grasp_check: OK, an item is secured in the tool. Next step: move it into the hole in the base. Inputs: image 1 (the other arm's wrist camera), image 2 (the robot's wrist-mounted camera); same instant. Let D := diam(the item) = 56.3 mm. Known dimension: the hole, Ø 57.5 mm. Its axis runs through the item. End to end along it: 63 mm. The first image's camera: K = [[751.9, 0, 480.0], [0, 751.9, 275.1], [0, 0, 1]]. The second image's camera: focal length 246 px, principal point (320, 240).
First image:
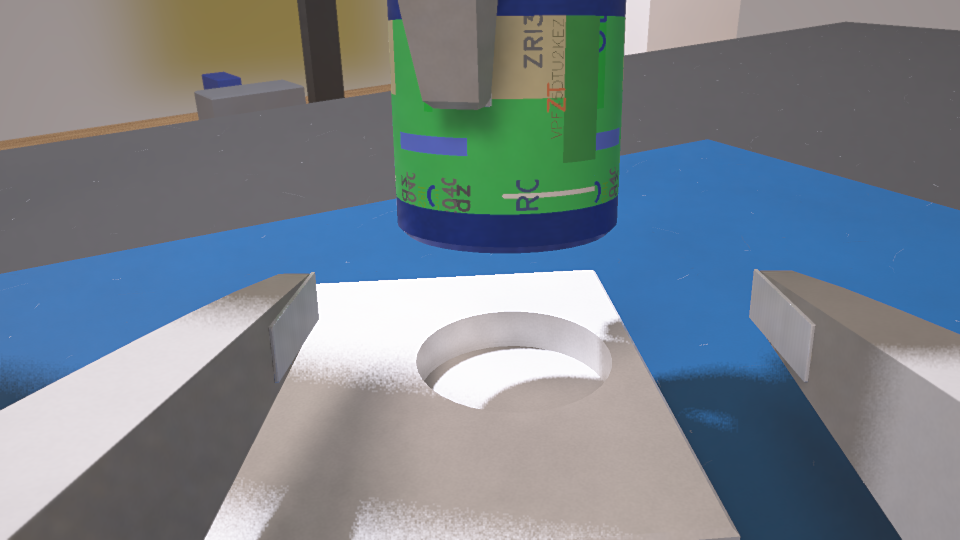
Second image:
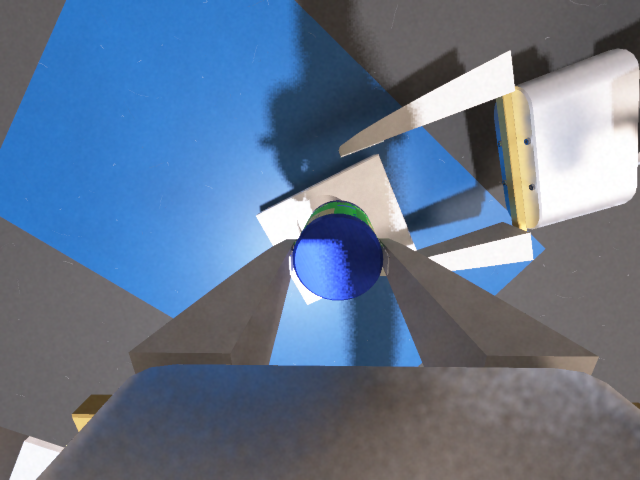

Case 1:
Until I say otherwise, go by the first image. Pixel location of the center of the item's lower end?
(506, 226)

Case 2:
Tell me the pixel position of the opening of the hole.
(513, 356)

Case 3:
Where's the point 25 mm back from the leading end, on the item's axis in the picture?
(506, 128)

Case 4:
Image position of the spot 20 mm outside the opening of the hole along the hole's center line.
(513, 295)

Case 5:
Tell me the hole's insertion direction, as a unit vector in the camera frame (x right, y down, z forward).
[0.02, 0.91, 0.41]

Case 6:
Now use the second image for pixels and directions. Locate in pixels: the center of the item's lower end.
(338, 232)

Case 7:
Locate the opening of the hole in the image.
(324, 222)

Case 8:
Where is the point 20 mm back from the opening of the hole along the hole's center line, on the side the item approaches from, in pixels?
(326, 227)

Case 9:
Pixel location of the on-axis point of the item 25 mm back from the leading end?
(337, 242)

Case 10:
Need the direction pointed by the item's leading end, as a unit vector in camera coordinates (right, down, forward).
[0.08, -0.32, 0.94]

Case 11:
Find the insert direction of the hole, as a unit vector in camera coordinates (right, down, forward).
[-0.03, -0.28, 0.96]

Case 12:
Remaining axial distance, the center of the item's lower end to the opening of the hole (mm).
44.4 mm

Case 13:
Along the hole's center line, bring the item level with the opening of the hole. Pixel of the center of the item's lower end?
(333, 221)

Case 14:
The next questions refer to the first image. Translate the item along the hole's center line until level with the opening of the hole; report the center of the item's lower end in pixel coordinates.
(507, 372)

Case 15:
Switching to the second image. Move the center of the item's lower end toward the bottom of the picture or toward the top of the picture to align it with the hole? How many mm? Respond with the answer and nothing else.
1.3 mm down

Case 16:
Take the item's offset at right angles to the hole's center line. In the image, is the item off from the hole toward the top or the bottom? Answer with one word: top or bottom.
top

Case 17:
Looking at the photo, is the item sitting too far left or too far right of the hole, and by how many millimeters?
Too far right, 9.2 mm

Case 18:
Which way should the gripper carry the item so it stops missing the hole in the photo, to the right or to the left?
It should carry it to the left.

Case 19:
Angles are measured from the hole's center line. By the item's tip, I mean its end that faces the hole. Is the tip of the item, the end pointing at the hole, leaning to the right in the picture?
Yes
